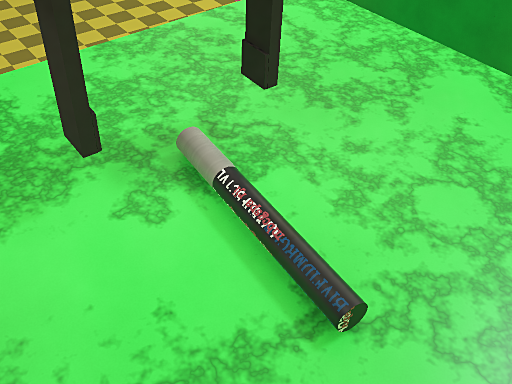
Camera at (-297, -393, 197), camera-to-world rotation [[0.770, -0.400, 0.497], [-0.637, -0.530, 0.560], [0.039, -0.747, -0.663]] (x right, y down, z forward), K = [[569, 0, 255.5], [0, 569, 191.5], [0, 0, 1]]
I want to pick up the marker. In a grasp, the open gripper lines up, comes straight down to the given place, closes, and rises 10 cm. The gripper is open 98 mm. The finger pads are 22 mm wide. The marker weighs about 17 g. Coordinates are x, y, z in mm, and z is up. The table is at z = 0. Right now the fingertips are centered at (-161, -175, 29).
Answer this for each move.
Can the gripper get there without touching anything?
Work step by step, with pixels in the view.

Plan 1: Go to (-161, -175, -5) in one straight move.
Path of the gripper's tip: (178, 108) to (181, 159)
Height above the table: 29 mm to -5 mm
After 30 mm, a finger hits the table at (240, 116).
Answer: No.
